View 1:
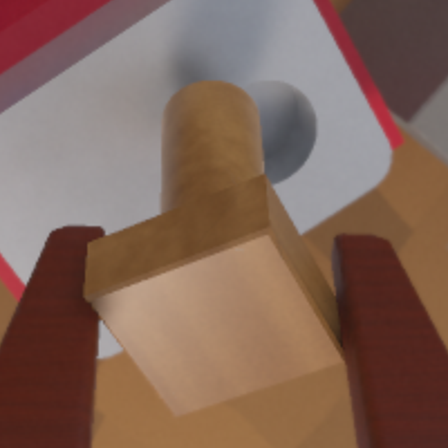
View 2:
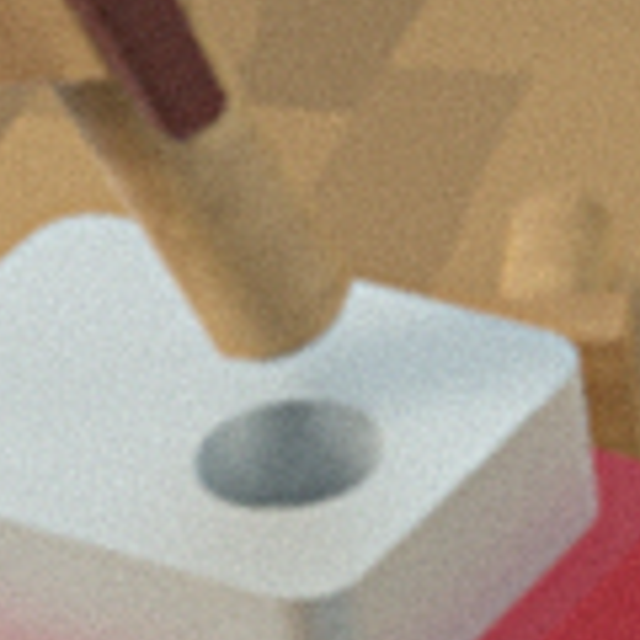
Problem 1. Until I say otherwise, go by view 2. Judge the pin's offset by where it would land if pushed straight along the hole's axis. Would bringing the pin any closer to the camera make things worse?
No

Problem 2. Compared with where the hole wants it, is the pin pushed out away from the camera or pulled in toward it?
Pushed out

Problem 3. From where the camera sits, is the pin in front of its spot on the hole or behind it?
behind

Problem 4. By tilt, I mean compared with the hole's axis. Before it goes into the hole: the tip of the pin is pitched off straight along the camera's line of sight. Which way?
Toward the lens

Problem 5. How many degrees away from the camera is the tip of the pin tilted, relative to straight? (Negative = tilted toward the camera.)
-7°

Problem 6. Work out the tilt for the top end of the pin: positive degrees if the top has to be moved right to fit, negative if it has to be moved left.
+20°

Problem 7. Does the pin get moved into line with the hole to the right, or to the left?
left

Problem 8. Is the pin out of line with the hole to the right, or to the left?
right

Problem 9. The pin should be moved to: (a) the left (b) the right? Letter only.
a
